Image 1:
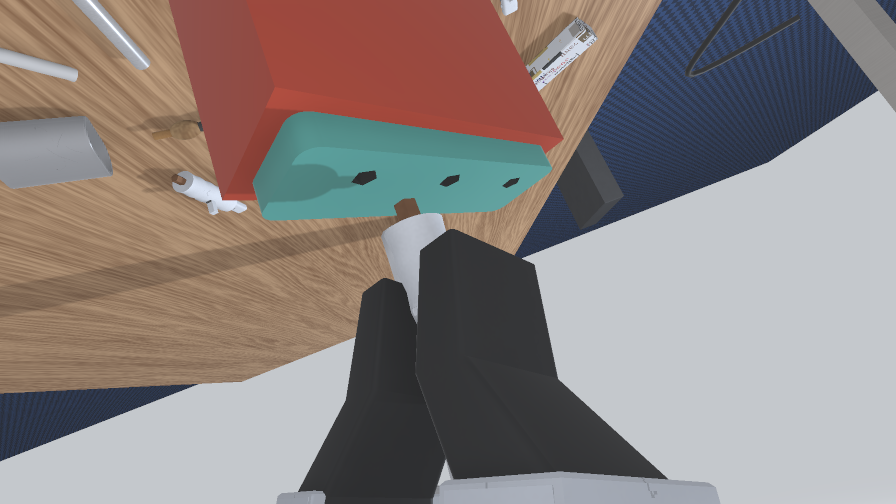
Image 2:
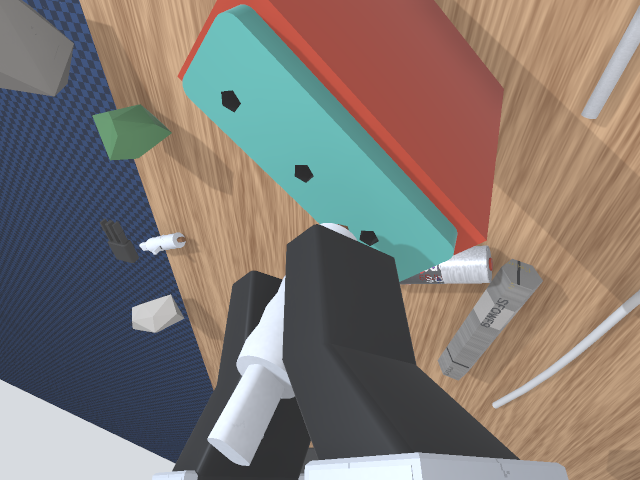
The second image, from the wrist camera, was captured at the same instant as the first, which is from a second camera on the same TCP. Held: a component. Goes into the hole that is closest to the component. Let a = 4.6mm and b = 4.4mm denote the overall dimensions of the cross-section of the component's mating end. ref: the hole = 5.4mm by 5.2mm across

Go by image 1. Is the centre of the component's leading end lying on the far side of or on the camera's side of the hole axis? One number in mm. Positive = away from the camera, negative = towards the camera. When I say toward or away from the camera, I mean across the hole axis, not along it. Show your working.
Image 1: tip at (404, 202), hole at (365, 177)
Image 2: tip at (342, 230), hole at (368, 237)
Let g be the gap along the axis, d the offset away from image 1's camera, and s the offset to the right in image 1
s ≈ 5.6 mm
In image 1 it looks 7.4 mm out along the axis: 0.88 g + 0.47 d - 0.02 s = 7.4
In image 2 it looks 1.0 mm out along the axis: 0.67 g - 0.72 d + 0.17 s = 1.0
Solving: g = 5.7 mm, d = 5.3 mm
Answer: 5.3

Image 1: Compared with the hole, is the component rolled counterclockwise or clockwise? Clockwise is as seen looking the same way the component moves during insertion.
Clockwise

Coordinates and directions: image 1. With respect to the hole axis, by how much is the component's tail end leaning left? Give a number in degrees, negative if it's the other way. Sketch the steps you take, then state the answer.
Tip at (404, 202)
10 mm back along its center line: (420, 246)
If it were straight, that would be at (421, 245)
The difference has a component of 0.8 px left
At about 4.94 px/mm, that's 0.8 / 4.94 = 0.2 mm
Its tail end leans asin(0.2 / 10) = 1° that way, so its tip points right
Answer: 1

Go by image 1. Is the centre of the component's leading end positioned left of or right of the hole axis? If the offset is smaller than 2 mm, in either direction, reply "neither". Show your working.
Tip at (404, 202), hole at (365, 177)
Gap along the axis ≈ 5.7 mm
Pushed straight in, it lands at (395, 179)
Its miss has a component of 27.6 px right
Scale that way ≈ 4.89 px/mm
Offset = 27.6 / 4.89 = 5.6 mm
Answer: Right
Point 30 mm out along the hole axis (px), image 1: (417, 318)
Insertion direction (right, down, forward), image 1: [-0.37, -0.89, 0.25]
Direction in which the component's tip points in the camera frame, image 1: [-0.35, -0.91, 0.23]
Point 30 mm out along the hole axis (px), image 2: (329, 325)
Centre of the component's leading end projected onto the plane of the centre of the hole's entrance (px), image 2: (349, 217)

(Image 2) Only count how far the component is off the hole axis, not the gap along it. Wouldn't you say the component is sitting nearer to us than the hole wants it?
Yes
